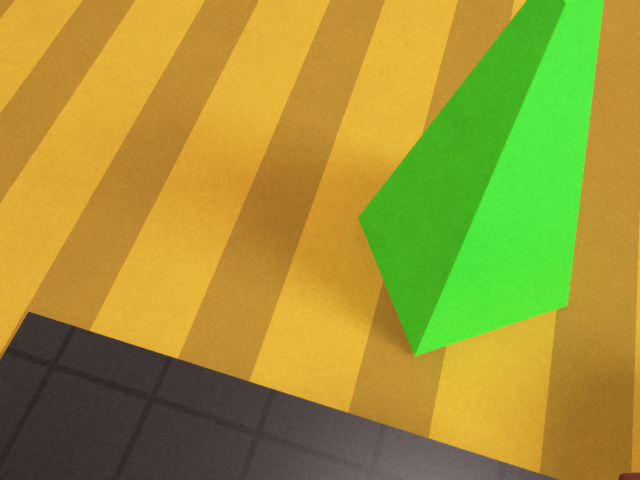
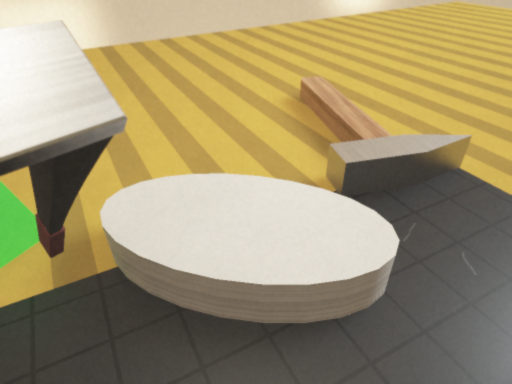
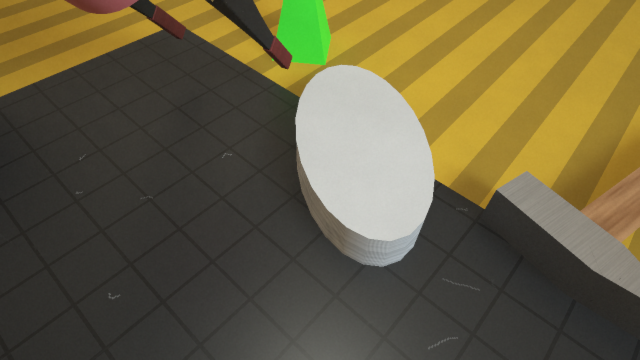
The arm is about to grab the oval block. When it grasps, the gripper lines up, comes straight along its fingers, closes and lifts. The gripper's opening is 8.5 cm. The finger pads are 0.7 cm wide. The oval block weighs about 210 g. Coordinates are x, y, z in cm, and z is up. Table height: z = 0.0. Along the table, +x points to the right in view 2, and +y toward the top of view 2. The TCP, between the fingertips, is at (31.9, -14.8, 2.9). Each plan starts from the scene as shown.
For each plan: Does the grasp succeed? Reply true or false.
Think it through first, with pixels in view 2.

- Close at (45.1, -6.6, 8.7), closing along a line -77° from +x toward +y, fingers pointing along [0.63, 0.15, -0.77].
Open fingertips: (255, 52) and (308, 110)
Their height above the table: 8.7 cm
Way in: clear.
Between the pads: nothing. They close 9.2 cm to the side of it.
Answer: false

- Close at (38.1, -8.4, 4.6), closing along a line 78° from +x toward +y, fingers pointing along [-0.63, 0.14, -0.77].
Open fingertips: (78, 231) and (167, 134)
Their height above the table: 4.6 cm
Way in: clear.
Between the pads: nothing. They close 2.4 cm short of it.
Answer: false

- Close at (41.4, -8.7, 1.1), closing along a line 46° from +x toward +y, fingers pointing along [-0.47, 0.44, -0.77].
Open fingertips: (136, 276) and (260, 196)
Their height above the table: 1.1 cm
Way in: a finger hits the oval block at (284, 188).
Answer: false

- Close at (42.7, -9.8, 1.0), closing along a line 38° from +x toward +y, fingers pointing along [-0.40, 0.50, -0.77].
Open fingertips: (151, 287) and (289, 213)
Their height above the table: 1.0 cm
Way in: a finger hits the oval block at (322, 203).
Answer: false
